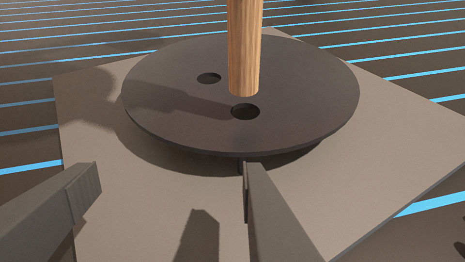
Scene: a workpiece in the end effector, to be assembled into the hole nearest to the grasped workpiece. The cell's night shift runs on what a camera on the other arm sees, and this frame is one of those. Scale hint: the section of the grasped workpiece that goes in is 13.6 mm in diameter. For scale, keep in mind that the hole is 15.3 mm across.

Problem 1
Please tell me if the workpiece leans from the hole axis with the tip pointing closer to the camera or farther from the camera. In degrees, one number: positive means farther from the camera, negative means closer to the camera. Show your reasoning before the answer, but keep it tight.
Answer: If it were straight, the workpiece would be seen about 59° from end-on
It's seen about 59° from end-on
Its upper end leans 59 - 59 = 0°
Answer: 0

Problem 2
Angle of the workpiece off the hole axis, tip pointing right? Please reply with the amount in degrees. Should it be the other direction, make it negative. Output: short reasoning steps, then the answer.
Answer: Tip at [243, 88]
30 mm back along its center line: [244, 21]
If it were straight, that would be at [244, 21]
The difference has a component of 0.0 px right
At about 2.57 px/mm, that's 0.0 / 2.57 = 0.0 mm
Its upper end leans asin(0.0 / 30) = 0° that way
Answer: 0

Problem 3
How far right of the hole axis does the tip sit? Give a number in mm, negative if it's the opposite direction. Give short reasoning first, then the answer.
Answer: Tip at [243, 88], hole at [245, 111]
Gap along the axis ≈ 16.0 mm
Pushed straight in, it lands at [243, 116]
Its miss has a component of 2.0 px left
Scale that way ≈ 1.97 px/mm
Offset = 2.0 / 1.97 = 1.0 mm
Answer: -1.0

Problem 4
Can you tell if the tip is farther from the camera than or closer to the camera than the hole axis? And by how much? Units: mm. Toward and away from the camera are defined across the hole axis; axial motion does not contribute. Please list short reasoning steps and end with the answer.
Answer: Tip at [243, 88], hole at [245, 111]
Gap along the axis ≈ 16.0 mm
Pushed straight in, it lands at [243, 116]
Its miss has a component of 5.5 px closer to the camera
Scale that way ≈ 1.16 px/mm
Offset = 5.5 / 1.16 = 4.7 mm
Answer: Closer, 4.7 mm

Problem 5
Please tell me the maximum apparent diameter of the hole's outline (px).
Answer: 30 px

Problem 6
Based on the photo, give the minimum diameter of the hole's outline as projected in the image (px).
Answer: 17 px

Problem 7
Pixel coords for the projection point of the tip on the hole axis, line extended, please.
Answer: [245, 83]
